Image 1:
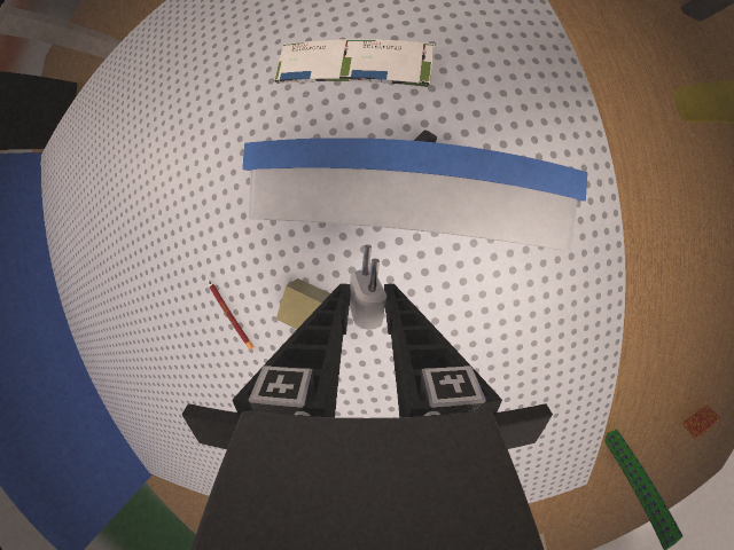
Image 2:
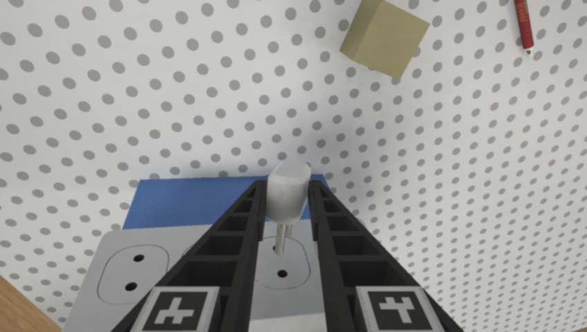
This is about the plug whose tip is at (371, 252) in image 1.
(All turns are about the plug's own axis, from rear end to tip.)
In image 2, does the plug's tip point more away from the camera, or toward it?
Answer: Away

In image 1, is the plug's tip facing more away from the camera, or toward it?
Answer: Toward

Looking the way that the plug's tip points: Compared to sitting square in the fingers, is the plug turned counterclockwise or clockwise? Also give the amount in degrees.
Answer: 12° clockwise
